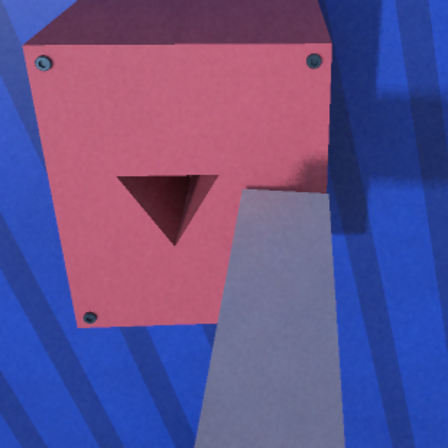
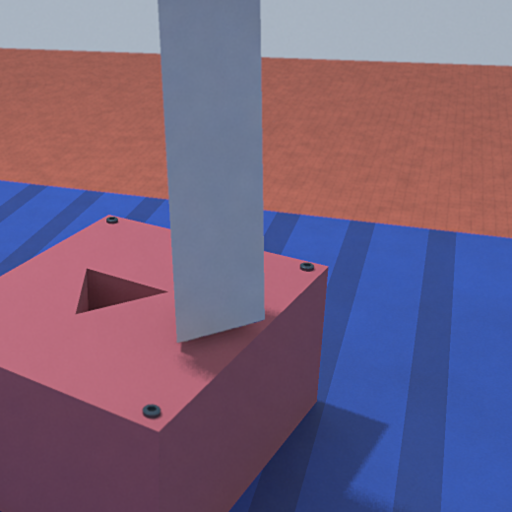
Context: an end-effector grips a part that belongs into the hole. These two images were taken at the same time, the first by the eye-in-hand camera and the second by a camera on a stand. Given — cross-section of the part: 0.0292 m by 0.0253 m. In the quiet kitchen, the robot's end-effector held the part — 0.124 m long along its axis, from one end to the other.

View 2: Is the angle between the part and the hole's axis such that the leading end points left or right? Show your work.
Leading end at [207, 321]
50 mm back along its center line: [201, 164]
If it were straight, that would be at [211, 166]
The difference has a component of 9.8 px left
At about 3.59 px/mm, that's 9.8 / 3.59 = 2.7 mm
Its tail end leans asin(2.7 / 50) = 3° that way, so its leading end points right
Answer: Right

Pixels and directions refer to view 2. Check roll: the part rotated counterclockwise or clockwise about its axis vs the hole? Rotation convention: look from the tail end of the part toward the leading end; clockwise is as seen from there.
Clockwise

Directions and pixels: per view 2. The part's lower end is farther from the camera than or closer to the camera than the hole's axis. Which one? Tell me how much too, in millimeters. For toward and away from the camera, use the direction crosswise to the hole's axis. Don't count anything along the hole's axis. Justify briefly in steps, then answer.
View 2: leading end at [207, 321], hole at [110, 290]
View 1: leading end at [284, 210], hole at [170, 200]
Let g be the gap along the axis, d the offset away from view 2's camera, and s the offset to the right in view 2
s ≈ 31.1 mm
In view 2 it looks -10.0 mm out along the axis: 0.89 g + 0.46 d - 0.03 s = -10.0
In view 1 it looks -5.2 mm out along the axis: 0.57 g - 0.54 d - 0.62 s = -5.2
Solving: g = 2.1 mm, d = -23.8 mm
Answer: Closer, 23.8 mm

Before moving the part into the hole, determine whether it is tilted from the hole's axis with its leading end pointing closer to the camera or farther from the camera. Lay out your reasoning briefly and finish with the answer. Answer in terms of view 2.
If it were straight, the part would be seen about 60° from end-on
It's seen about 62° from end-on
Its tail end leans 62 - 60 = 2° farther from the camera, so its leading end points closer to the camera
Answer: Closer
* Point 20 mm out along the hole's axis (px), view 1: [160, 236]
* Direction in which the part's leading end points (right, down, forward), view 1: [0.00, -0.41, 0.91]
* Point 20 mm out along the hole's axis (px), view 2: [108, 236]
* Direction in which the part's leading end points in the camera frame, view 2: [0.11, 0.93, 0.35]
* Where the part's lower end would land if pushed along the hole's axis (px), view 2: [207, 327]
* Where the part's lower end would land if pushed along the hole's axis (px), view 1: [284, 207]
